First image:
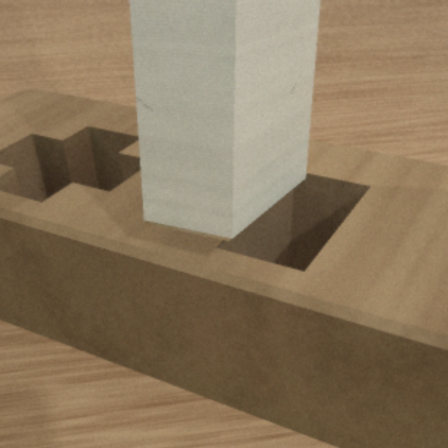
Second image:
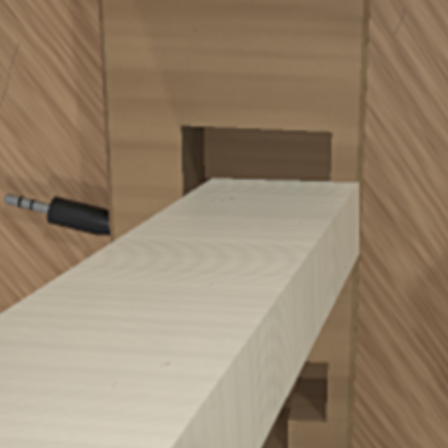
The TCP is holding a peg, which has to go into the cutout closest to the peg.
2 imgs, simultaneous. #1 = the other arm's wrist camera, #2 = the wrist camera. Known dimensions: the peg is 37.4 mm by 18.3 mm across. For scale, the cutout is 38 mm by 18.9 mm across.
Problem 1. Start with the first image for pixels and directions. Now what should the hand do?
Tilt the peg's tail end 8° to the near side, pivoting on its tip. Turn it 2° clockwise, as seen from its tail end. Shift the peg 14.0 mm right and 2.6 mm to the far side. Then slide it straight in.
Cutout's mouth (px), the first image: (298, 214)
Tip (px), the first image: (231, 202)
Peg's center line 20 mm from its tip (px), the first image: (233, 100)
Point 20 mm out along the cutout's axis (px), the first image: (303, 121)
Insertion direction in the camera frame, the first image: [0.02, 0.75, 0.66]
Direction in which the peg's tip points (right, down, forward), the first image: [-0.01, 0.83, 0.55]
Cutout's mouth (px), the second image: (256, 165)
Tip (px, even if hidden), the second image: (286, 215)
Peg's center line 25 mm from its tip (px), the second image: (260, 243)
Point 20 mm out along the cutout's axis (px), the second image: (244, 180)
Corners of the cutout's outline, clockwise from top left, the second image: (180, 125), (332, 131), (330, 205), (182, 199)
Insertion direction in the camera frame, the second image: [0.01, -0.29, 0.96]
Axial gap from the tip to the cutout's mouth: 4.1 mm
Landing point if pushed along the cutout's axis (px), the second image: (288, 211)
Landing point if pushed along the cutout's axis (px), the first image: (232, 220)
